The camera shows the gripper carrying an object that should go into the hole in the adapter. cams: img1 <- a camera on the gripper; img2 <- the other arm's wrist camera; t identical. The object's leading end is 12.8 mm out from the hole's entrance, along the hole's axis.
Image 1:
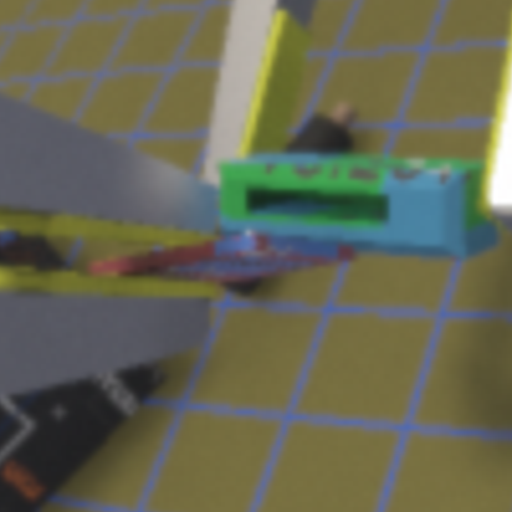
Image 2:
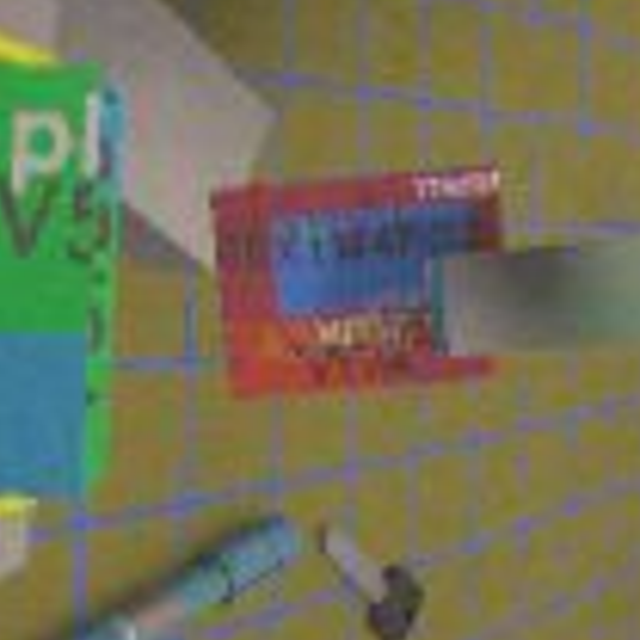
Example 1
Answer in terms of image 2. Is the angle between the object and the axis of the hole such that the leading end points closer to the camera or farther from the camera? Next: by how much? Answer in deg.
farther, 14 deg

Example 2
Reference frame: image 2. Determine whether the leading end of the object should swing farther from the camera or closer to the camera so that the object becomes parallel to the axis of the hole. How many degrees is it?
closer, 14 deg

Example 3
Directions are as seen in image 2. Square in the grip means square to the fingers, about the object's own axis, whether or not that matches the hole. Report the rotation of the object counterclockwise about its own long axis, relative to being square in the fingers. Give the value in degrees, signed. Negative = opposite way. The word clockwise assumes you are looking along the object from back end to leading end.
13

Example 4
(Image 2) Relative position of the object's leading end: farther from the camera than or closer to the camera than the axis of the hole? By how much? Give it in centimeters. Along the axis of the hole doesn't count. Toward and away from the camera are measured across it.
farther, 0.72 cm

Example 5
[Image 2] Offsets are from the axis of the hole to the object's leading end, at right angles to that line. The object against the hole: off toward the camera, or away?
away

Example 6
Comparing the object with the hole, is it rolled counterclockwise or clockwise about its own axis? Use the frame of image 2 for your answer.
counterclockwise

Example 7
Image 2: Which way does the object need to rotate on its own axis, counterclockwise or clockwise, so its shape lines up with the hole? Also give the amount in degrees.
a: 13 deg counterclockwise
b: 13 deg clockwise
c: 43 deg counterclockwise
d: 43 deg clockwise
b

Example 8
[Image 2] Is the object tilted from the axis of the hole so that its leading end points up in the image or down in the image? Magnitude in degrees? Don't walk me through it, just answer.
down, 8 deg
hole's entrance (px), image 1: [315, 204]
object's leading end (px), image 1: [280, 266]
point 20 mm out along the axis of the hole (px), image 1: [240, 224]
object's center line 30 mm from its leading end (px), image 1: [177, 257]
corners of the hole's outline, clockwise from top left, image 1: [245, 186], [388, 194], [389, 222], [246, 213]
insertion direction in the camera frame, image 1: [0.46, -0.15, 0.87]
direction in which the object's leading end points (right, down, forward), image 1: [0.33, 0.08, 0.94]
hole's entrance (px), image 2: [110, 305]
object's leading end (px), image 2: [221, 296]
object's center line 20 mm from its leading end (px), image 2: [398, 280]
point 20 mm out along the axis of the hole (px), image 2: [294, 314]
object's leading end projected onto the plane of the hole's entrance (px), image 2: [107, 290]
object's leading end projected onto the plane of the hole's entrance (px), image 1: [325, 250]
